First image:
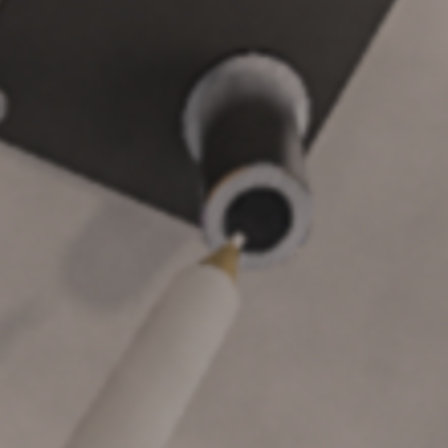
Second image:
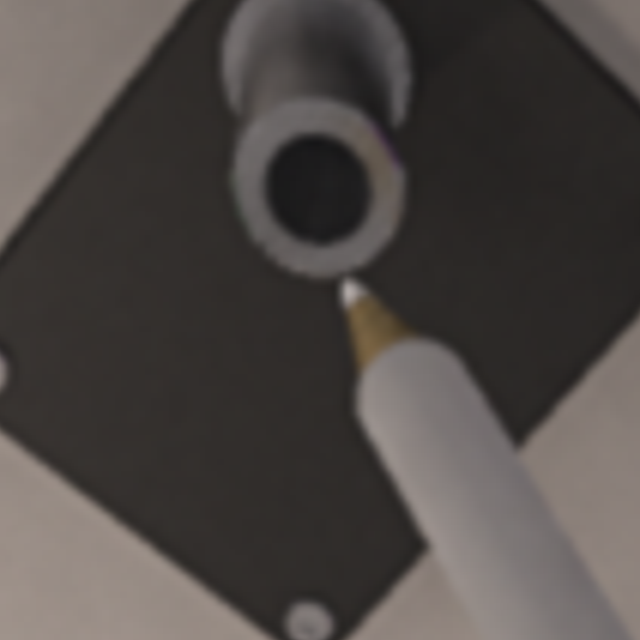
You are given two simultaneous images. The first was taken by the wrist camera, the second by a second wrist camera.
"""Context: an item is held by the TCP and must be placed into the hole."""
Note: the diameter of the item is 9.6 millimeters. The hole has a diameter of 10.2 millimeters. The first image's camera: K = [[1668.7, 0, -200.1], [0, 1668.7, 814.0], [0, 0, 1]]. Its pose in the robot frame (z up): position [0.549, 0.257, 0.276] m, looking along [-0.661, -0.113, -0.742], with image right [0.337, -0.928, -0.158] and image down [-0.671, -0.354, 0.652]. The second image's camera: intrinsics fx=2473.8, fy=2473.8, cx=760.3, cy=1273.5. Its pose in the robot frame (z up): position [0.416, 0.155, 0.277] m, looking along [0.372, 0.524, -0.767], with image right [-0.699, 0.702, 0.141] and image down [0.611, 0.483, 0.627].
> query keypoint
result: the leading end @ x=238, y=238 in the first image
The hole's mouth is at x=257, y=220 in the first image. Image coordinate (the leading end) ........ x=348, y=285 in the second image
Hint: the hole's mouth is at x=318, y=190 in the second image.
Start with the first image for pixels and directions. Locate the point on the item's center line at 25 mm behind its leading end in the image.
x=196, y=308

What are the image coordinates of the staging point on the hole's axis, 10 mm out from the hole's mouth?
x=260, y=248

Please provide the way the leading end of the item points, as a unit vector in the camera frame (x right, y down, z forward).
[0.40, -0.60, 0.70]

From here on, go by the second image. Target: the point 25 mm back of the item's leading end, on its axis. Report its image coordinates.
x=421, y=409

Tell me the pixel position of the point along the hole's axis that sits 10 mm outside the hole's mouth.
x=318, y=222

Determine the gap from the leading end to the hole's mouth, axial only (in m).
0.0143

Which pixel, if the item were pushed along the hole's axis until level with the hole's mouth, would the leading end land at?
x=346, y=236

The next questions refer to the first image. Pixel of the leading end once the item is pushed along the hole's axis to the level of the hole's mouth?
x=234, y=198

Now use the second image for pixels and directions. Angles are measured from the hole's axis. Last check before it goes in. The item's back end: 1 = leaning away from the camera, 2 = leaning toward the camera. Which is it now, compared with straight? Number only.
1

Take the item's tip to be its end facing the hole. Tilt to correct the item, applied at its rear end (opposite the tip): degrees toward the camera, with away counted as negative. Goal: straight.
5.6°

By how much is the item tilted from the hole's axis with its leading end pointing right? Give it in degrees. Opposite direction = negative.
-13.1

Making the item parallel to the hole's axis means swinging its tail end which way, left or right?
Left

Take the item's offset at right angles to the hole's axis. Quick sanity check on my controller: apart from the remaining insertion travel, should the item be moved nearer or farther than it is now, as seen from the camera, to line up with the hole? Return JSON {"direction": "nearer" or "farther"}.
{"direction": "nearer"}

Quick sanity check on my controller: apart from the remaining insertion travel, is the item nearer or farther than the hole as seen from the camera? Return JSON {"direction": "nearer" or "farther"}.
{"direction": "farther"}

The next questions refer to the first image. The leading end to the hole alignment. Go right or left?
Right

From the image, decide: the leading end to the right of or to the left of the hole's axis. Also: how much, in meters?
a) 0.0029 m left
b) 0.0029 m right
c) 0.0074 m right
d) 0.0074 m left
a

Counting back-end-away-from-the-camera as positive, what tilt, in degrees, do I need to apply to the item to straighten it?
4.4 degrees

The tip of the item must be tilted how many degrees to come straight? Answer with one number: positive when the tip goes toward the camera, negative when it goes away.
+4.4°
